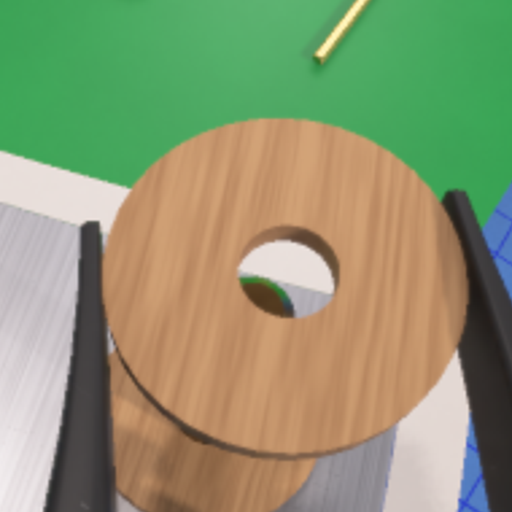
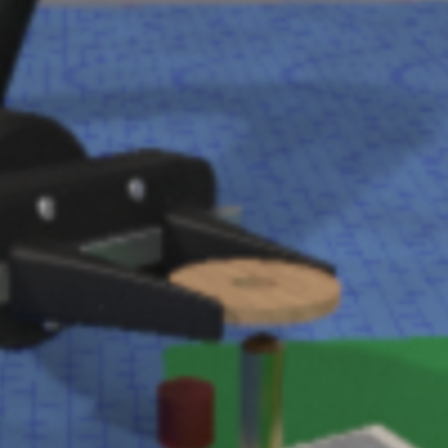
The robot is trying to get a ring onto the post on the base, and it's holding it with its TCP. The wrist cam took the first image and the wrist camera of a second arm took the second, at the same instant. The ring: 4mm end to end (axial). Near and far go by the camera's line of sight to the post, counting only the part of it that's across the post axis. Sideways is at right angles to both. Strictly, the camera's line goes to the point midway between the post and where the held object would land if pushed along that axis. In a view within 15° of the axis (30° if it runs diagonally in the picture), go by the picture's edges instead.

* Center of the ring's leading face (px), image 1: [284, 285]
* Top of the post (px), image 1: [255, 308]
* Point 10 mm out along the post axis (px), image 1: [269, 273]
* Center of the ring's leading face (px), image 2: [254, 300]
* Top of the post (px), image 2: [262, 338]
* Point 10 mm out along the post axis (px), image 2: [263, 300]
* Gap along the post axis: 10.0 mm
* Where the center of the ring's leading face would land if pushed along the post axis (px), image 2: [253, 338]
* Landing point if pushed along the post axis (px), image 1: [269, 318]

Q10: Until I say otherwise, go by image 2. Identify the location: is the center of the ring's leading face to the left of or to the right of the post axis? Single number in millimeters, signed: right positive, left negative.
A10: -2.3

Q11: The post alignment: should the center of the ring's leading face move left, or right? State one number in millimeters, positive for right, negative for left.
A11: 2.3

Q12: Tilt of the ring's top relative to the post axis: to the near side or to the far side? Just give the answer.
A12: Far side

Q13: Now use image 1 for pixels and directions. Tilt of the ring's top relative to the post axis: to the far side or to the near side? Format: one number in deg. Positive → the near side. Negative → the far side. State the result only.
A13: 4
